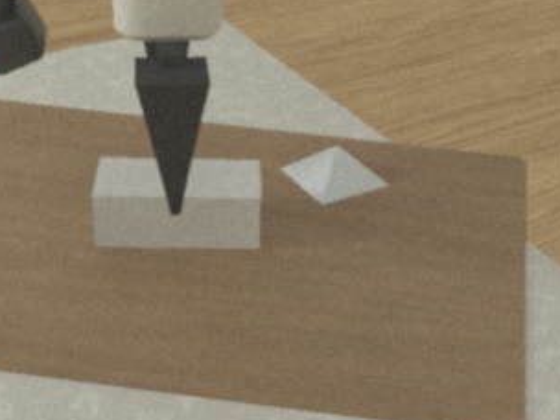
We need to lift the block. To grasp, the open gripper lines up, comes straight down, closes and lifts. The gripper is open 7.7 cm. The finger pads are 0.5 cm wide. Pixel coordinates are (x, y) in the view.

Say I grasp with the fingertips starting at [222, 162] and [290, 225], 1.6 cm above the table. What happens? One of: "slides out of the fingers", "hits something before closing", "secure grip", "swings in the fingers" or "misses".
slides out of the fingers
